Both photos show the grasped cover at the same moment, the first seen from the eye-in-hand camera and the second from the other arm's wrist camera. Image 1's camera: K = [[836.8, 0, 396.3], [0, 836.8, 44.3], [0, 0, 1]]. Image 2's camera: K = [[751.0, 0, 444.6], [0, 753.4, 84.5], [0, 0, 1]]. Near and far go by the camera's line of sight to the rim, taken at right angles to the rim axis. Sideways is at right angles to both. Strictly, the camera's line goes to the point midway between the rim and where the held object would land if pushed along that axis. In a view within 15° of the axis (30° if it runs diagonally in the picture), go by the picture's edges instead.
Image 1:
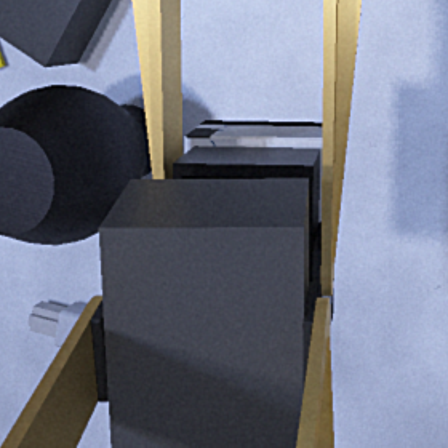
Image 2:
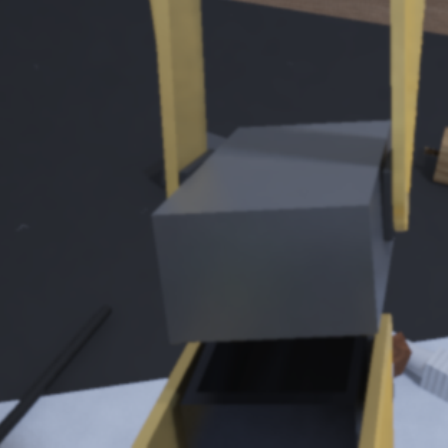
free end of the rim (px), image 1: (242, 271)
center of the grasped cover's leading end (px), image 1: (223, 297)
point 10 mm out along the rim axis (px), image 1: (234, 286)
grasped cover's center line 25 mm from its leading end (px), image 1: (205, 362)
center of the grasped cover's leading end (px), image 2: (302, 269)
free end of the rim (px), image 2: (293, 315)
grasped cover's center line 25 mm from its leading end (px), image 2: (292, 159)
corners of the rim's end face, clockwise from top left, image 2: (247, 249), (377, 249), (354, 404), (180, 404)
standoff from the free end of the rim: 10.5 mm
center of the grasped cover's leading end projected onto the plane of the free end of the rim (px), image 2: (306, 308)
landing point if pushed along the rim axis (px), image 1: (231, 281)
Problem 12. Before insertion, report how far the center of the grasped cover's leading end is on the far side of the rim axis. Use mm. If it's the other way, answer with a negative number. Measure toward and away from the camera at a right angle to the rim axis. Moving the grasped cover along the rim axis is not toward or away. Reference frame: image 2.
1.7
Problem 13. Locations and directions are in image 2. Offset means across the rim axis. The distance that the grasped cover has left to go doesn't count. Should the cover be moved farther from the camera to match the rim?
No
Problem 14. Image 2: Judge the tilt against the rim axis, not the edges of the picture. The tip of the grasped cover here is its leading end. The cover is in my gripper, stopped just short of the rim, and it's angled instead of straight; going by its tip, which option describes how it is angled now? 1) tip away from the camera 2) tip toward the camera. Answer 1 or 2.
2
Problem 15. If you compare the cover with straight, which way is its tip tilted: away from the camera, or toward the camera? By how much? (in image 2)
Toward the camera, 9.5 degrees
